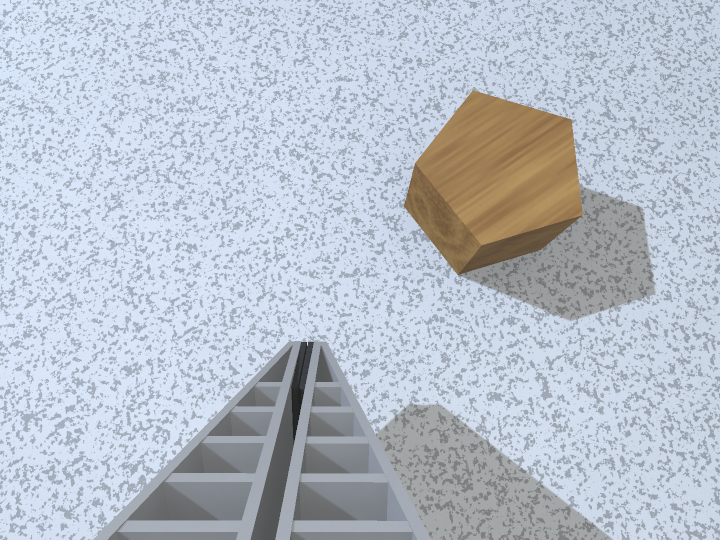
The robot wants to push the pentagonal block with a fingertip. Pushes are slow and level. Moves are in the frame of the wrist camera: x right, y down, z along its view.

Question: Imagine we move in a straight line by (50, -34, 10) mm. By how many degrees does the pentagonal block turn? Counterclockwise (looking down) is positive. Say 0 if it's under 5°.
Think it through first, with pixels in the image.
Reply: The push goes from (308, 370) to (515, 223).
In the image, it goes mostly right.
The center of mass is at (489, 188). Projected to the push's height, it's at (498, 173).
The push's line passes below the center of mass.
Pushing right, below the center of mass, turns it counterclockwise.
Answer: 30

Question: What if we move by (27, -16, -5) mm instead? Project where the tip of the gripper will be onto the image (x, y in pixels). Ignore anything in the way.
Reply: (430, 299)
